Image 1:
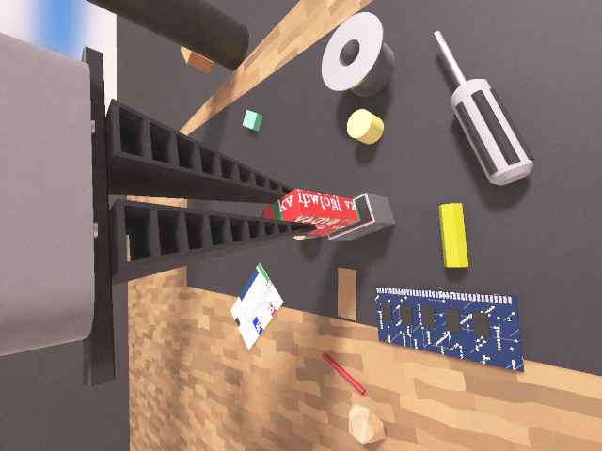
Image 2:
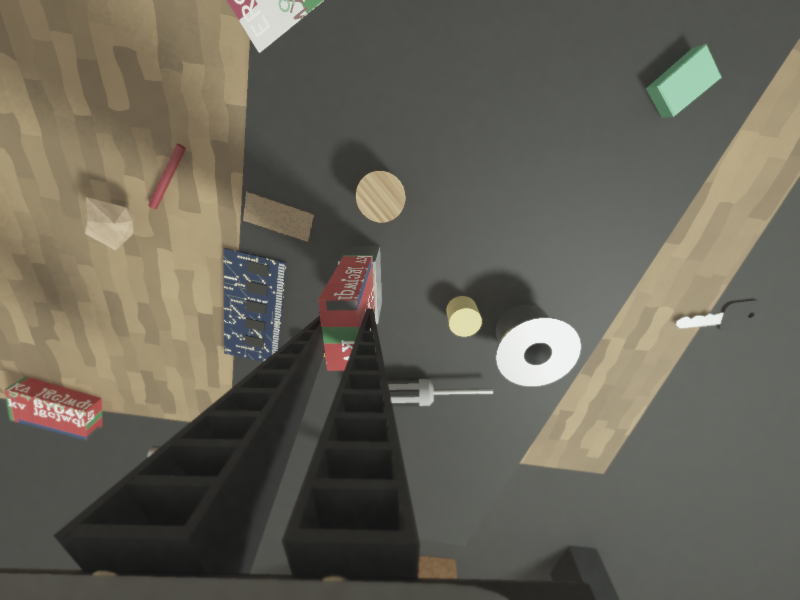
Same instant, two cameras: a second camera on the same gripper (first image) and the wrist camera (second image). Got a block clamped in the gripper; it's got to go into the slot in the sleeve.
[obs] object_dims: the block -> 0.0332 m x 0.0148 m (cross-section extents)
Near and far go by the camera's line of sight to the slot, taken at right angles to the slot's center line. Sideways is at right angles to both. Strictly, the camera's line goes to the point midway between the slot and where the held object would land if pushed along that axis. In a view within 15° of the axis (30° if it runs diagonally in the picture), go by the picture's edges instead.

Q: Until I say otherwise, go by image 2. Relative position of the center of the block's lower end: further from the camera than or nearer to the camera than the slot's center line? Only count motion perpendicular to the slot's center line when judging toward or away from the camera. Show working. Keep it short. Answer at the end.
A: Image 2: tip at (360, 284), slot at (358, 294)
Image 1: tip at (338, 219), slot at (346, 217)
Let g be the gap along the axis, d the offset away from image 2's camera, and s the offset to the right in image 2
s ≈ -1.1 mm
In image 2 it looks -5.5 mm out along the axis: 0.44 g + 0.9 d + 0.01 s = -5.5
In image 1 it looks 5.2 mm out along the axis: 0.58 g - 0.81 d + 0.06 s = 5.2
Solving: g = 0.3 mm, d = -6.3 mm
Final answer: nearer

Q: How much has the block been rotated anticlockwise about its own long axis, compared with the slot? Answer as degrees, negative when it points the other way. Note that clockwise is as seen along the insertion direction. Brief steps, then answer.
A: Across its tip, its midline runs from (346, 283) to (373, 284)
Matched to the slot, that would run from (346, 283) to (373, 284)
So it's rolled about 0°
Final answer: 0
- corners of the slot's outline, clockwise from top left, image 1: (324, 215), (364, 195), (372, 220), (329, 237)
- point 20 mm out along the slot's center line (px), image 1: (327, 215)
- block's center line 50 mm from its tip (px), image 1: (285, 214)
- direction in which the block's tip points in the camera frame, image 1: [0.71, 0.04, 0.70]
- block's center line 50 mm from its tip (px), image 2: (343, 331)
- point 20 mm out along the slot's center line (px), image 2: (352, 310)
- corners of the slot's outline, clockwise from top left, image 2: (340, 263), (372, 263), (375, 322), (345, 321)
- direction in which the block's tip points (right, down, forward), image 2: [0.01, -0.44, 0.90]
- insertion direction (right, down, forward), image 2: [0.02, -0.45, 0.89]
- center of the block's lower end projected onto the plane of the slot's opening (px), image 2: (360, 283)
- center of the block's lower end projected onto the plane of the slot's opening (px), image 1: (338, 219)

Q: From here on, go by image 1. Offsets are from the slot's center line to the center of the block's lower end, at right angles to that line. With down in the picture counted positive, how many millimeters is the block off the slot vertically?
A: 1.5 mm

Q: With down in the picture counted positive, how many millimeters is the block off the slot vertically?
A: 1.5 mm
